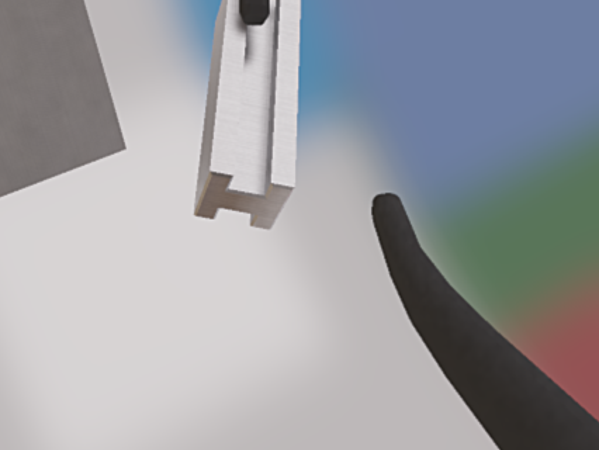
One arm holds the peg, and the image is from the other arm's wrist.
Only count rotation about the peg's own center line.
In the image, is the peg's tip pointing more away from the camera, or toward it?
Toward
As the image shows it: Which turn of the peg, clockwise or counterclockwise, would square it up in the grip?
Counterclockwise
